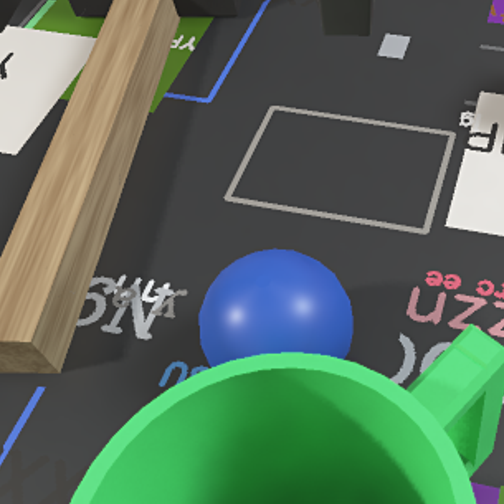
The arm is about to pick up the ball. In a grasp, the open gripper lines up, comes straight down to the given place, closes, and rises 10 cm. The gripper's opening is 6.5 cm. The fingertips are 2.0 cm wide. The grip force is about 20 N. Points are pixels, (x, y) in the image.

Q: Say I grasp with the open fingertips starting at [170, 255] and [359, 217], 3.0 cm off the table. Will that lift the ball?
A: No.
